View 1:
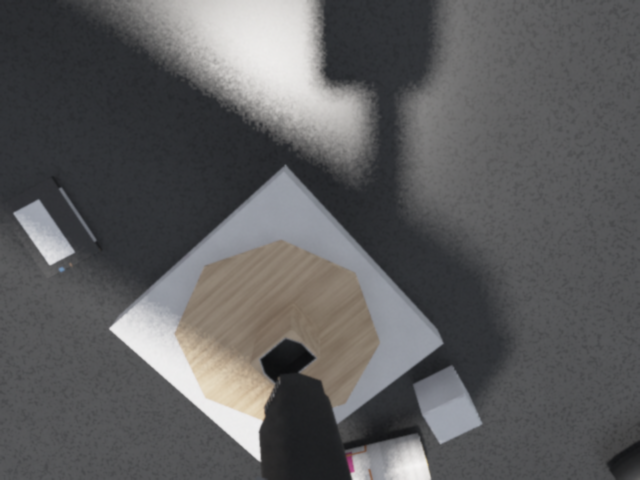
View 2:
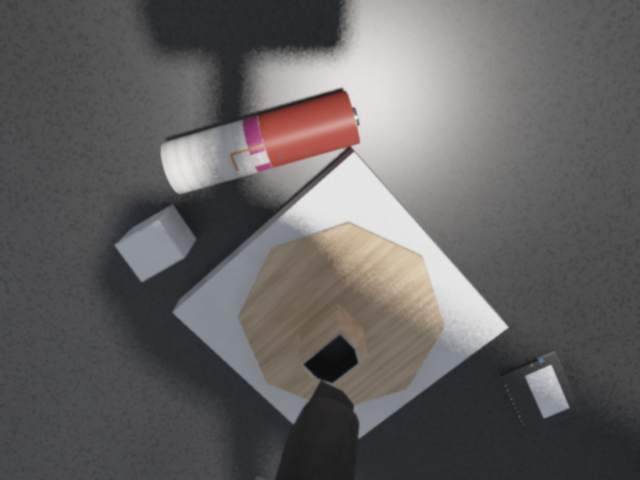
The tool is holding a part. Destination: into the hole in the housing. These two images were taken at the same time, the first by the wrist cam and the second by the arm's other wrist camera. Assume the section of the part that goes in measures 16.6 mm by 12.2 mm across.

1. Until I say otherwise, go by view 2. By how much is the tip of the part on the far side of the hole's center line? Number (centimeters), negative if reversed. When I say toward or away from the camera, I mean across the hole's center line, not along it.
0.21

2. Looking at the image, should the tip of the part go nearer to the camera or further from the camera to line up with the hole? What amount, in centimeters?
0.21 cm nearer

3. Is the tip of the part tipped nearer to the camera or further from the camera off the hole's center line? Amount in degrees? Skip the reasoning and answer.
1.7° further

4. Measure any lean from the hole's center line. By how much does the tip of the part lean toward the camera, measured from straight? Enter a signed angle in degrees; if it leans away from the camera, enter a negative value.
-1.7°

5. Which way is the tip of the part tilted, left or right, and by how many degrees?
Right, 7.9 degrees

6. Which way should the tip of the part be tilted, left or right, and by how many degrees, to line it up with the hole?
Left, 7.9 degrees

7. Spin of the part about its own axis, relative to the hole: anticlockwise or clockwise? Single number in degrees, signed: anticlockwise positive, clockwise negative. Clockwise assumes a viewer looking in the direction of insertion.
22.2

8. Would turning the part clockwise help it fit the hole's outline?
Yes.

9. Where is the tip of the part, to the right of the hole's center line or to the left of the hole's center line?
left

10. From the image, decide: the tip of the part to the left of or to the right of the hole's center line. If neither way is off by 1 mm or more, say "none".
left
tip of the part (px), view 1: [290, 396]
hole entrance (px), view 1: [285, 361]
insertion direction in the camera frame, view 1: [-0.01, -0.31, 0.95]
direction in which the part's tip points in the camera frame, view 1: [-0.15, -0.33, 0.93]
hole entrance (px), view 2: [333, 361]
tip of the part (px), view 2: [327, 410]
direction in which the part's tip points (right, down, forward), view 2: [0.13, -0.29, 0.95]
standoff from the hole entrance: 2.40 cm
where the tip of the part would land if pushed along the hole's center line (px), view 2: [325, 367]
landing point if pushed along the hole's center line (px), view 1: [293, 355]
